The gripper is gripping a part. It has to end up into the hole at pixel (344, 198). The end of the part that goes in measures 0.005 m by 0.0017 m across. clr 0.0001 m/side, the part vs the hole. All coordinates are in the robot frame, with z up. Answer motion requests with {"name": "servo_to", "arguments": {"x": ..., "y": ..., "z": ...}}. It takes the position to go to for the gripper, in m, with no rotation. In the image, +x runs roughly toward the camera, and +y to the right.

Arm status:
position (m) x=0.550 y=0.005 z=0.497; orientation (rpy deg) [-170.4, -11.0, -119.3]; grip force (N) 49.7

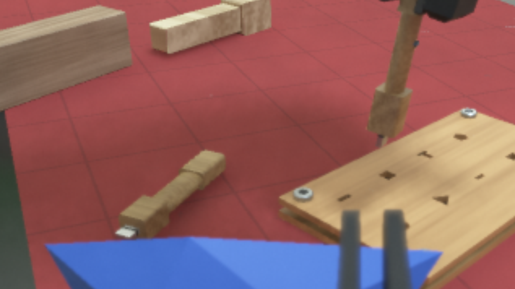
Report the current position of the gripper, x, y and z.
x=0.550 y=0.005 z=0.497
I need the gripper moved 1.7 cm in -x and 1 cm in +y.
{"name": "servo_to", "arguments": {"x": 0.533, "y": 0.015, "z": 0.497}}
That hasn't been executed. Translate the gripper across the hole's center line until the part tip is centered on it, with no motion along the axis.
{"name": "servo_to", "arguments": {"x": 0.544, "y": -0.004, "z": 0.497}}
